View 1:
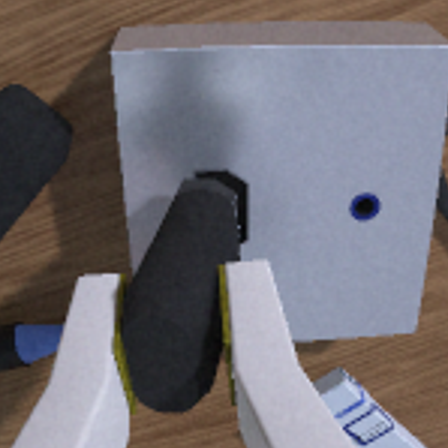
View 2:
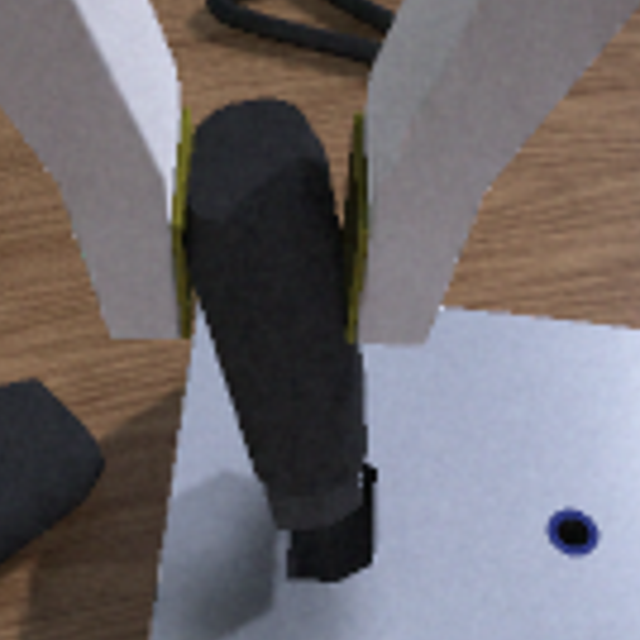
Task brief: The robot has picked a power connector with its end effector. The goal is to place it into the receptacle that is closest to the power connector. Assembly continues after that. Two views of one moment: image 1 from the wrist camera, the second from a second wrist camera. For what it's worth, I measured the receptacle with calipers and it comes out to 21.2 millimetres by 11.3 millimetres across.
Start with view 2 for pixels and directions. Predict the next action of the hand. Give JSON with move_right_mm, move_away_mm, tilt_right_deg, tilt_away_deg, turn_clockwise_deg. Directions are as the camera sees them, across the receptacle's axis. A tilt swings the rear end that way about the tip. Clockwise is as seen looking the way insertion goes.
{"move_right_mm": 2.4, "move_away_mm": -2.4, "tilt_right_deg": 11, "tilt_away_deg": -2, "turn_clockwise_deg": 3}
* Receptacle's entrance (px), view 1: [222, 213]
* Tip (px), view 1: [213, 222]
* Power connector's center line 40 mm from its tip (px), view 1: [173, 333]
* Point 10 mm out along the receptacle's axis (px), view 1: [224, 236]
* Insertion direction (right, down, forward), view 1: [-0.09, -0.49, 0.87]
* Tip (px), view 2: [320, 462]
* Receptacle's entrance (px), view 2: [333, 512]
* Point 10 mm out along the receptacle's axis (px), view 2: [338, 471]
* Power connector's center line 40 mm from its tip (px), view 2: [264, 226]
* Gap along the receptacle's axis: 8 mm
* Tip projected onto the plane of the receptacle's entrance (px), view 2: [317, 495]
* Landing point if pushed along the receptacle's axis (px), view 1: [212, 204]
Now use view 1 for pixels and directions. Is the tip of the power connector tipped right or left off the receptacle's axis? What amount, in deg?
Right, 11°
